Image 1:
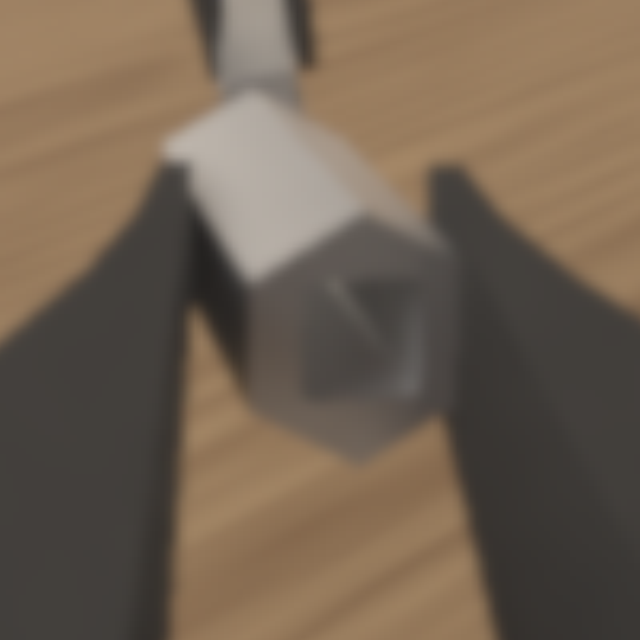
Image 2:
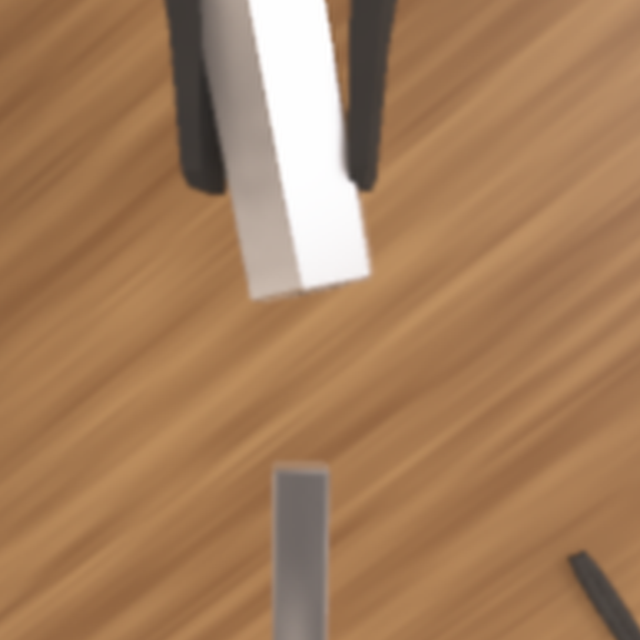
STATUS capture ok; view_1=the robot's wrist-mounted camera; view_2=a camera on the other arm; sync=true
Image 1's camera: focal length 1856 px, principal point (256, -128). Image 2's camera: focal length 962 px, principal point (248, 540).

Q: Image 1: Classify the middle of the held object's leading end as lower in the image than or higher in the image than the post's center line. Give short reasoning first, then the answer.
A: Leading end at (249, 190), post at (263, 115)
Gap along the axis ≈ 19.1 mm
Pushed straight on, it lands at (248, 125)
Its miss has a component of 10.4 px toward the bottom of the picture
Scale that way ≈ 12.18 px/mm
Offset = 10.4 / 12.18 = 0.9 mm
Final answer: Lower
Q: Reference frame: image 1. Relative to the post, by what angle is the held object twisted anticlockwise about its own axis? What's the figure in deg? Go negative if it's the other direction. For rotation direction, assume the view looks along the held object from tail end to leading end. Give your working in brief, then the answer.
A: Across its leading end, its midline runs from (161, 194) to (336, 186)
Matched to the post, that would run from (162, 211) to (335, 169)
So it's rolled about 11° clockwise
Final answer: -11
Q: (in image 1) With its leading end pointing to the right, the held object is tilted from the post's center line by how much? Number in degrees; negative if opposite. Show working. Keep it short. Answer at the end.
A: Leading end at (249, 190)
30 mm back along its center line: (361, 339)
If it were straight, that would be at (252, 339)
The difference has a component of 109.6 px to the right
At about 18.36 px/mm, that's 109.6 / 18.36 = 6.0 mm
Its tail end leans asin(6.0 / 30) = 12° that way, so its leading end points to the left
Final answer: -12
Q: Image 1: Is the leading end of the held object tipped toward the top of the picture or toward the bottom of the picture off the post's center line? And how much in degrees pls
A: 0°
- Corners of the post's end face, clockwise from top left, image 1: (223, 88), (291, 76), (303, 142), (236, 154)
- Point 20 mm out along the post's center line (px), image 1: (267, 181)
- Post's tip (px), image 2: (300, 464)
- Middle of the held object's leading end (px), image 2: (314, 290)
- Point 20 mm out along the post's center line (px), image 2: (302, 281)
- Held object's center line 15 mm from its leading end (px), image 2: (288, 146)
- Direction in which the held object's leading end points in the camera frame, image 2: [0.20, 0.96, 0.20]
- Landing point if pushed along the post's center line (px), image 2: (311, 463)
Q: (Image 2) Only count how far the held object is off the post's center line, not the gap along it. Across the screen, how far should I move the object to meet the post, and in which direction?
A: 1.3 mm to the left
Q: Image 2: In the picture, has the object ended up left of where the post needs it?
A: No
